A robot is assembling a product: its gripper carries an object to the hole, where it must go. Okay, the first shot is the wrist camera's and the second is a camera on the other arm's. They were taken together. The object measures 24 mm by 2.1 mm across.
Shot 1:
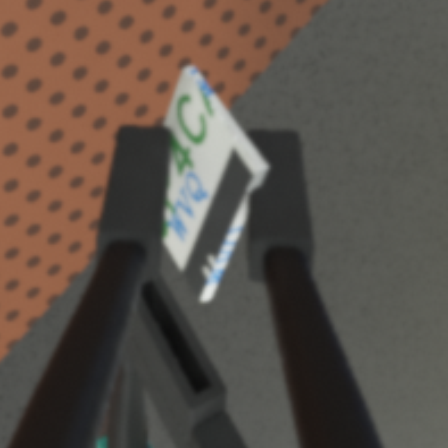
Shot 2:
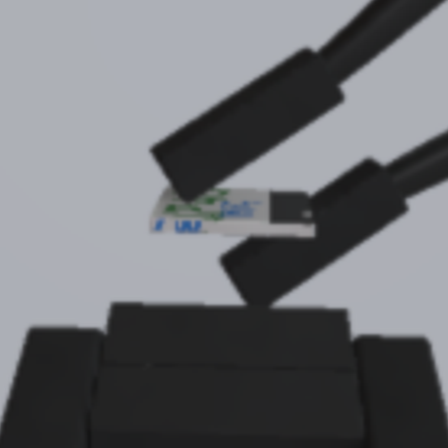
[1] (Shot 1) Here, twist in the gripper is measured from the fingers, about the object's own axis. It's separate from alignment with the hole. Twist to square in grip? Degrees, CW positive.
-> +32°
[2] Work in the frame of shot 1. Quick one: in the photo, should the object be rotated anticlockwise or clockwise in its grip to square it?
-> It should be rotated clockwise in its grip.
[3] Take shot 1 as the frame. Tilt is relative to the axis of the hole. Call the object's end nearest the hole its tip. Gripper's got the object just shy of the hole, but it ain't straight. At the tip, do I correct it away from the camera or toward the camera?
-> Away
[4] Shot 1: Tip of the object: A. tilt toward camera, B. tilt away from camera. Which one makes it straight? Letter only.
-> B
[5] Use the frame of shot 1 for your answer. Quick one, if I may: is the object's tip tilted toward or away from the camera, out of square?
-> Toward
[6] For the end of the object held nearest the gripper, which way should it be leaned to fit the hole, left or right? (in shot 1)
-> left
